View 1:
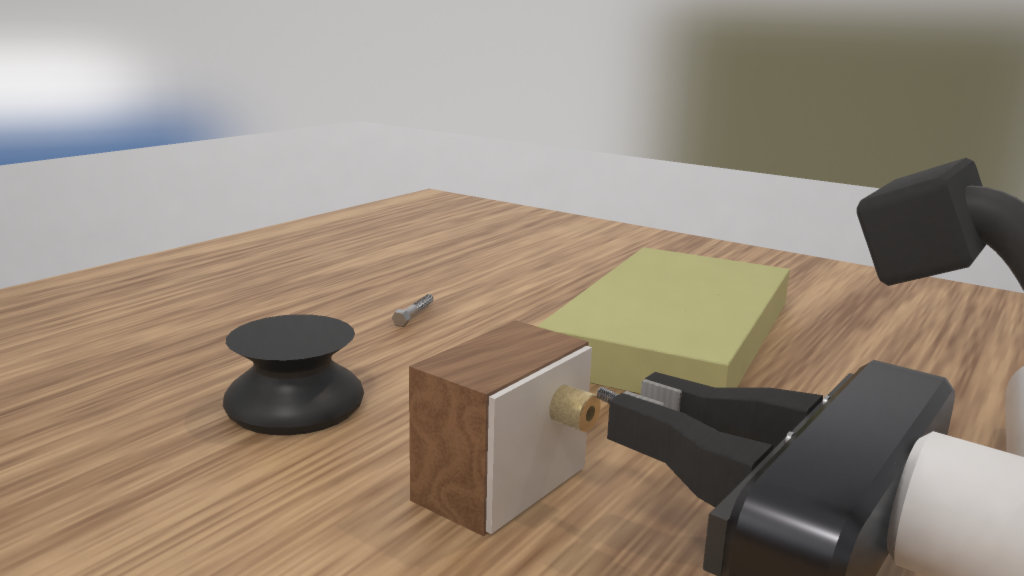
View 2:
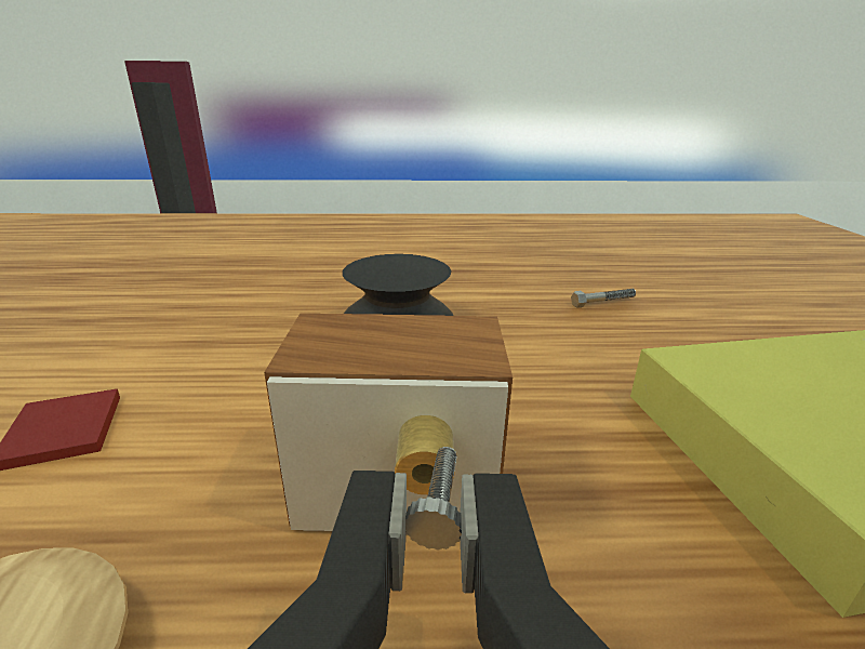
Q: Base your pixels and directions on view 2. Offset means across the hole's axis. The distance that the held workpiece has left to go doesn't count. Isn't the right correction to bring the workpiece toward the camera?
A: No
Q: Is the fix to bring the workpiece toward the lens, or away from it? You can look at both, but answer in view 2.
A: Away from the lens, 7.0 mm.
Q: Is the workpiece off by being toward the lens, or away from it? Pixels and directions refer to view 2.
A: Toward the lens, 7.0 mm.
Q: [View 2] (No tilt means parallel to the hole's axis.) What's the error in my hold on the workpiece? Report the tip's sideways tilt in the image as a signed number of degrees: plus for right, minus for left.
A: 9°
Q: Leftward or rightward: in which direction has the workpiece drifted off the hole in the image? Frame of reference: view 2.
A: Rightward
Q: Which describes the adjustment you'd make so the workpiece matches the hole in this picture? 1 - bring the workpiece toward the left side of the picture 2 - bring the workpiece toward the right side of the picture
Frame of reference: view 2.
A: 1
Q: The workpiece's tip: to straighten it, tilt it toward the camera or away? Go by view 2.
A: Away, by 3°.
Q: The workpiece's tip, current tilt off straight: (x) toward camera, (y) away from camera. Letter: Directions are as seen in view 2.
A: x
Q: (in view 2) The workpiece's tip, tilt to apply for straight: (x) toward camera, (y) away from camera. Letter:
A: y
